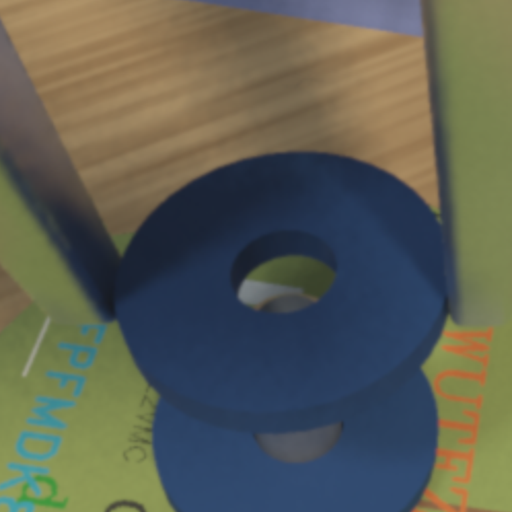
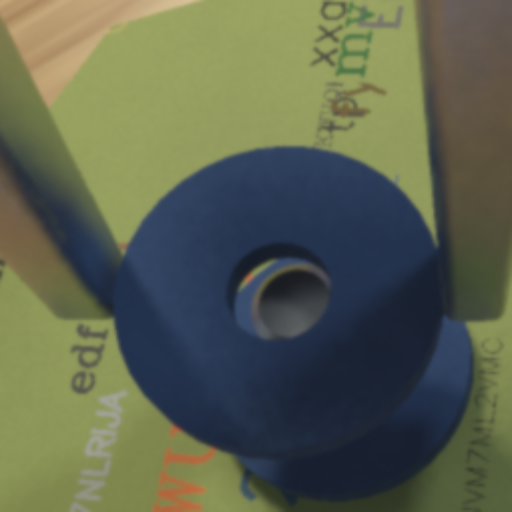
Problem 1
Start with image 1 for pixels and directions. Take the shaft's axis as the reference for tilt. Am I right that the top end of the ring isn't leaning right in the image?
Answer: Yes

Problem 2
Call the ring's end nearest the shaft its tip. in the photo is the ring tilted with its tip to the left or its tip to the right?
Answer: right

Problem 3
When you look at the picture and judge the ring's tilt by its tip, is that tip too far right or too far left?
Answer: The tip is too far right.

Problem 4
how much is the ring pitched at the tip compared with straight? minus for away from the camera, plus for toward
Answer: +2°

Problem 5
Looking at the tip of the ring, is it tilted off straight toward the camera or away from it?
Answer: Toward

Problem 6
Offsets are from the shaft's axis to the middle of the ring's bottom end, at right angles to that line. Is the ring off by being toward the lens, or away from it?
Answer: Away from the lens, 1.6 mm.

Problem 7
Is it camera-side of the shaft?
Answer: No.
